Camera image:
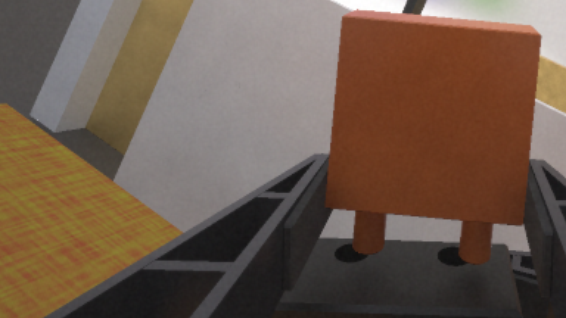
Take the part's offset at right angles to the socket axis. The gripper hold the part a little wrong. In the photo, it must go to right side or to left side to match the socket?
Left side

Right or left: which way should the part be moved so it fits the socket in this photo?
left

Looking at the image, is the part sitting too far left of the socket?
No

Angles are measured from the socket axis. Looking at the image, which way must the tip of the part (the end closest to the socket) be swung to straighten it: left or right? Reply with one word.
right

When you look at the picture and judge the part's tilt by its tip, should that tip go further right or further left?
The tip should go further right.

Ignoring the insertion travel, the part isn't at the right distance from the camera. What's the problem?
It's too close to the camera.

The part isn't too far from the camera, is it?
No, it isn't.

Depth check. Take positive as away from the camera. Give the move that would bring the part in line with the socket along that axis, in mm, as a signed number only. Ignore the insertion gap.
+6.5
